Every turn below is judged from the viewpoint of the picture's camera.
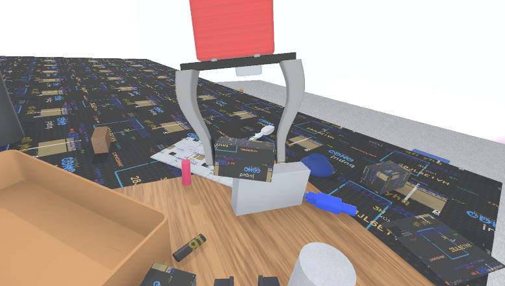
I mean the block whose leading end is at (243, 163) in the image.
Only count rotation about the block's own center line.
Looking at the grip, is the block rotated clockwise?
yes
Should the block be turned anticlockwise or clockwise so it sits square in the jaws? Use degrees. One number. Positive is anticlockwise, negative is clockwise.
10
